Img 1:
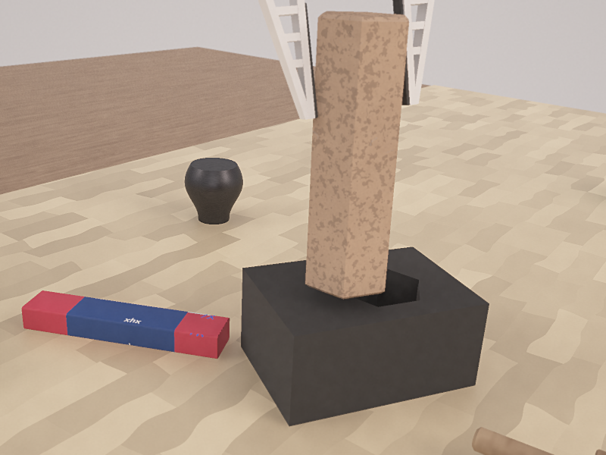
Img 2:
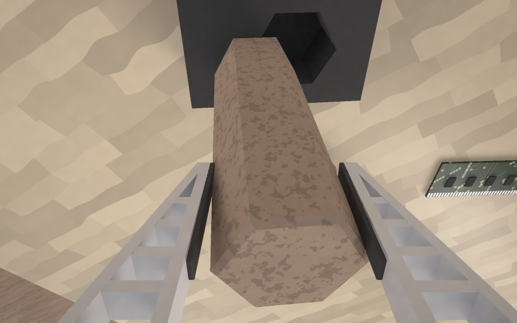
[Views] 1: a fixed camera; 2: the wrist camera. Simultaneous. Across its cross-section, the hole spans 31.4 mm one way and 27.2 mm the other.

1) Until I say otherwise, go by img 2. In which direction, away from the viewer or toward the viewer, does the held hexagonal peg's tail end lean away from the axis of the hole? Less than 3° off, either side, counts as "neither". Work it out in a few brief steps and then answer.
If it were straight, the held hexagonal peg would be seen about 26° from end-on
It's seen about 24° from end-on
Its tail end leans 26 - 24 = 2° toward the viewer, so its leading end points away from the viewer
=> neither
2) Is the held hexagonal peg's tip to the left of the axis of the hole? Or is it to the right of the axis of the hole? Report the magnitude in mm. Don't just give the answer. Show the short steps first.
Leading end at (254, 71), hole at (295, 51)
Gap along the axis ≈ 6.0 mm
Pushed straight in, it lands at (253, 64)
Its miss has a component of 43.7 px to the left
Scale that way ≈ 2.71 px/mm
Offset = 43.7 / 2.71 = 16.1 mm
=> left, 16.1 mm
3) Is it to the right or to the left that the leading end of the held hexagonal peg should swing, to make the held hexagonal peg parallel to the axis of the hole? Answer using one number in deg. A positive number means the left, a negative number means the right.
0
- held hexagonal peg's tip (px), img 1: (346, 281)
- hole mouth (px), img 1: (379, 285)
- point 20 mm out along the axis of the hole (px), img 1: (385, 231)
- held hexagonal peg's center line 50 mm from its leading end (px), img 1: (356, 129)
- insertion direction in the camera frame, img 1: [-0.05, 0.93, 0.37]
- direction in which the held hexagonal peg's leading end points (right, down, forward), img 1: [-0.04, 0.94, 0.35]
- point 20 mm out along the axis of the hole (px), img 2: (305, 75)
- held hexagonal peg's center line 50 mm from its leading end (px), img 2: (270, 155)
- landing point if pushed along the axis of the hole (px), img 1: (344, 297)
